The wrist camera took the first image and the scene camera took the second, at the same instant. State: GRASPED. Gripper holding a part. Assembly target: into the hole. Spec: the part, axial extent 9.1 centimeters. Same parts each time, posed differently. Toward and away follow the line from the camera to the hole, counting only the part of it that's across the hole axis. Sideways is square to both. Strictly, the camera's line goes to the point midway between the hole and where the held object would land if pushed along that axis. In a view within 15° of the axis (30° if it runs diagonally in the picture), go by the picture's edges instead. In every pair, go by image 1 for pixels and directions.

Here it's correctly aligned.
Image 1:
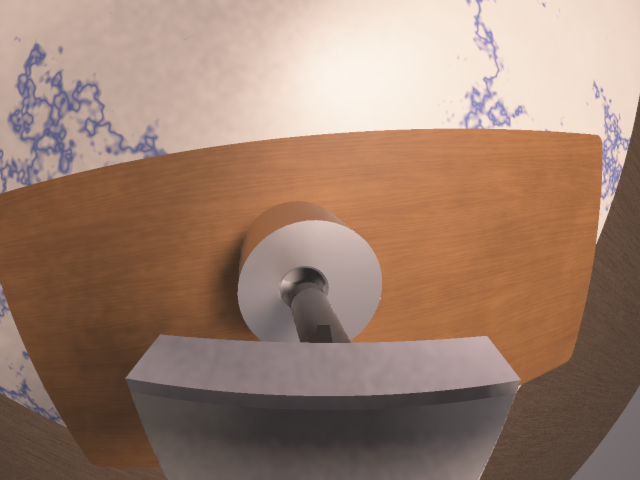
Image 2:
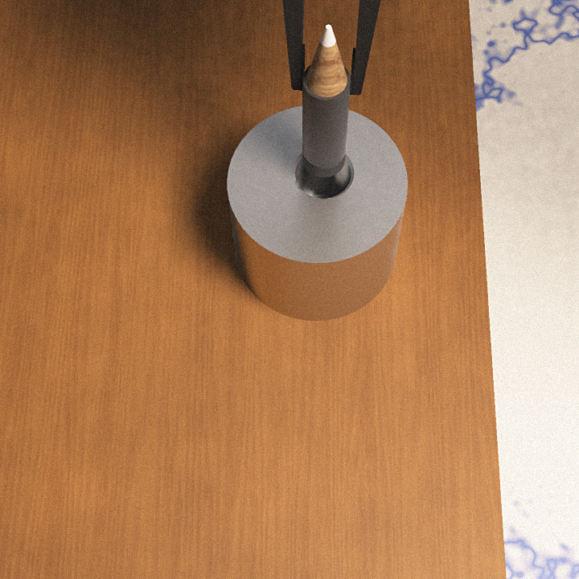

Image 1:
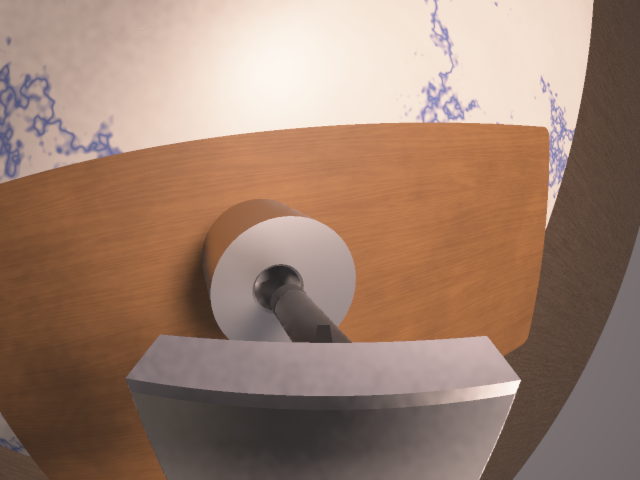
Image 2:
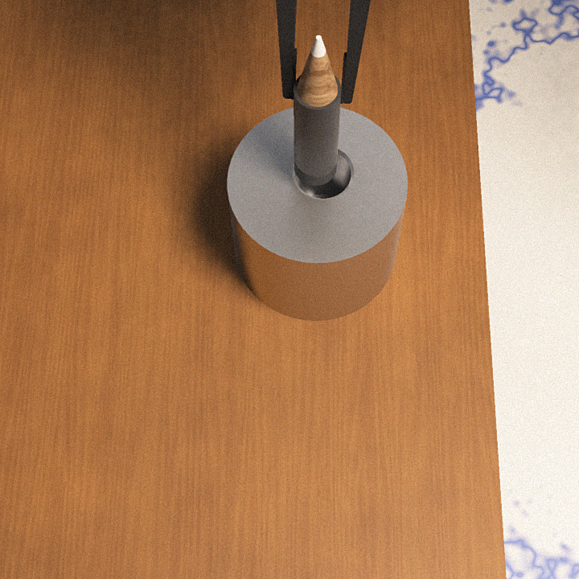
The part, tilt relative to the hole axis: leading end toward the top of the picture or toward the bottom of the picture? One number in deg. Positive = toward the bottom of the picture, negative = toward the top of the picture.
0
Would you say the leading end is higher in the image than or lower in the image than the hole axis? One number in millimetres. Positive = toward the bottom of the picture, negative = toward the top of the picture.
3.2
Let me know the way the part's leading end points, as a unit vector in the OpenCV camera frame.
[-0.38, -0.24, 0.89]

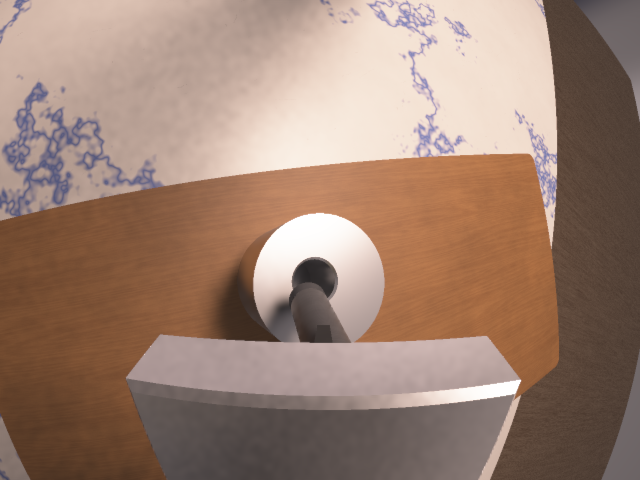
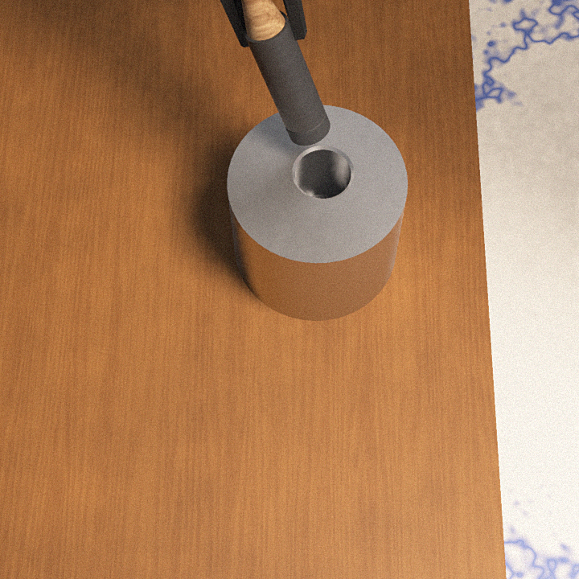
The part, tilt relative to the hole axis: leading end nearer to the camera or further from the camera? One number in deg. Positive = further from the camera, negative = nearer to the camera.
6
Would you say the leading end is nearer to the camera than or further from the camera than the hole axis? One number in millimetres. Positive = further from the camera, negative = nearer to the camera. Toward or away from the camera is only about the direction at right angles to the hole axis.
-8.5
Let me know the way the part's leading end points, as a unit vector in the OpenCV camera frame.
[-0.20, -0.26, 0.95]

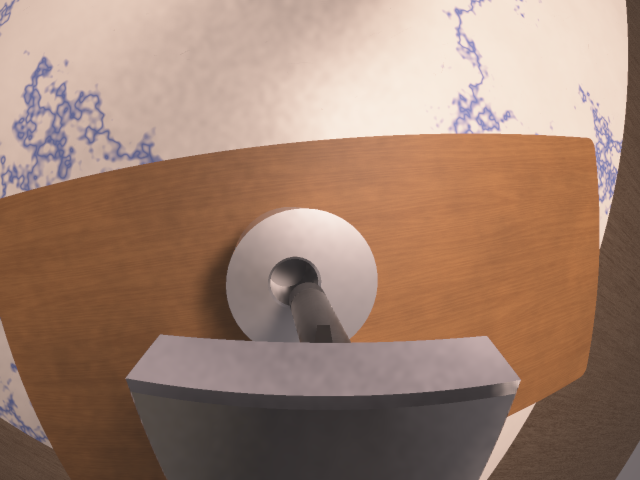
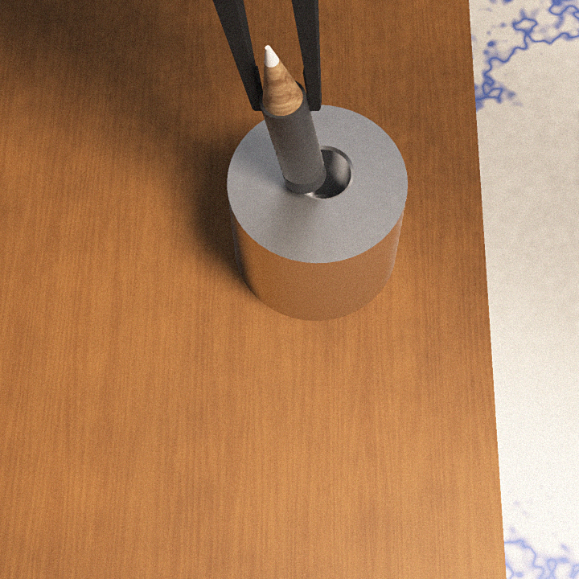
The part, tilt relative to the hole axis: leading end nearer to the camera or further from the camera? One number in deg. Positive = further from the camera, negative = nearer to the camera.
-8
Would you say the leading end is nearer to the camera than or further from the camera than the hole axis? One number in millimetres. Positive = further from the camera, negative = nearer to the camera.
8.6
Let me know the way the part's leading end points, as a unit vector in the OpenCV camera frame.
[-0.20, -0.26, 0.95]

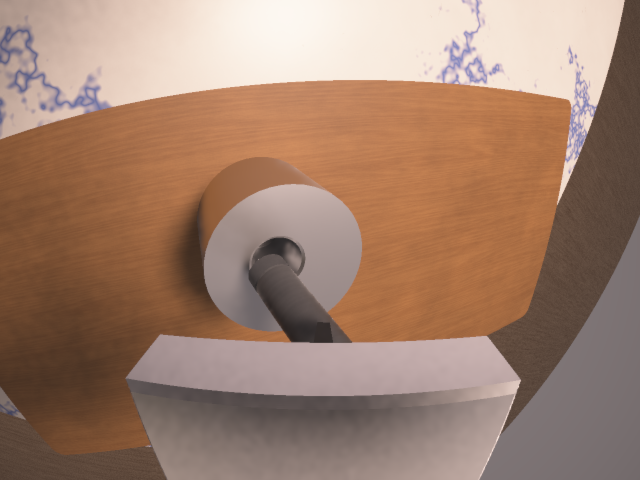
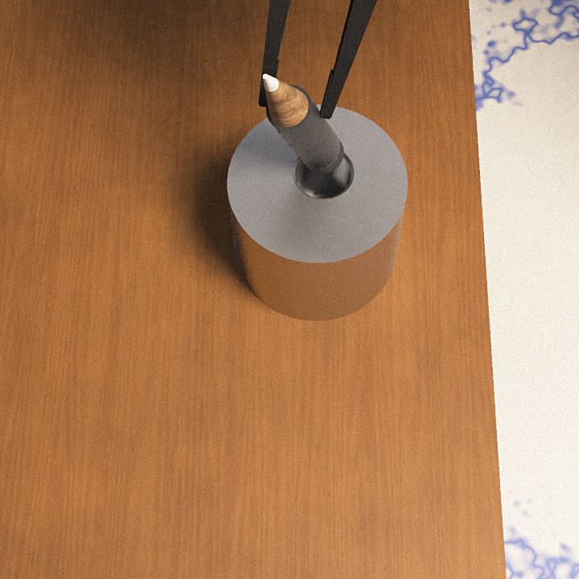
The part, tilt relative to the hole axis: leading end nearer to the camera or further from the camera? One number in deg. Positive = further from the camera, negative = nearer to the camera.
-18
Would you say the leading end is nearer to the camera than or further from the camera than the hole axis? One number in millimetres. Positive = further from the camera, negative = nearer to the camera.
-2.3
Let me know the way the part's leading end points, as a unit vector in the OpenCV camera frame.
[-0.55, -0.56, 0.62]

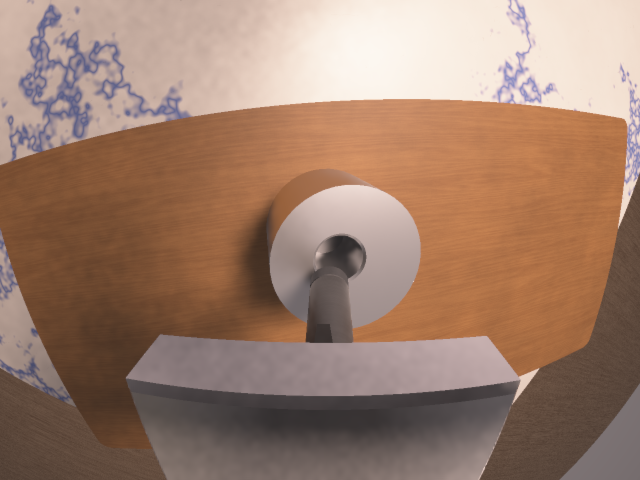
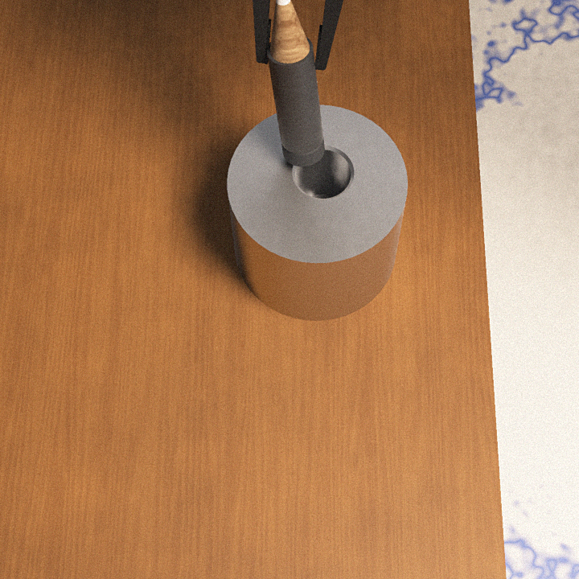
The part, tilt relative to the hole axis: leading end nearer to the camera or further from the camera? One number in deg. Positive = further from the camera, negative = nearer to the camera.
-1
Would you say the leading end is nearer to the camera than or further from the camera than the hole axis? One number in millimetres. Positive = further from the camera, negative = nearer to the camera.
5.1
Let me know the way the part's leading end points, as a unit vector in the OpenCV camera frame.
[0.02, -0.42, 0.91]
